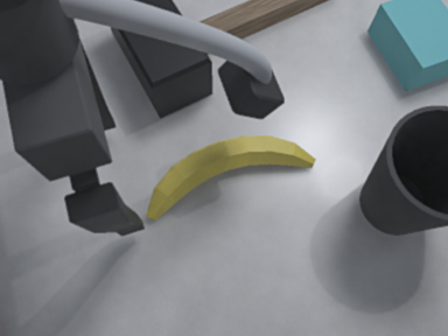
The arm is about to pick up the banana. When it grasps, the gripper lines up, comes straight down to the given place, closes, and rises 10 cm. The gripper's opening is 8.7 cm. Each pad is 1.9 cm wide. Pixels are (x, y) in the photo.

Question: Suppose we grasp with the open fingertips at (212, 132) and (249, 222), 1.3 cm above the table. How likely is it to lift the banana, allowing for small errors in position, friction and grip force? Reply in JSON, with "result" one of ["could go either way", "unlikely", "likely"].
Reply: {"result": "could go either way"}
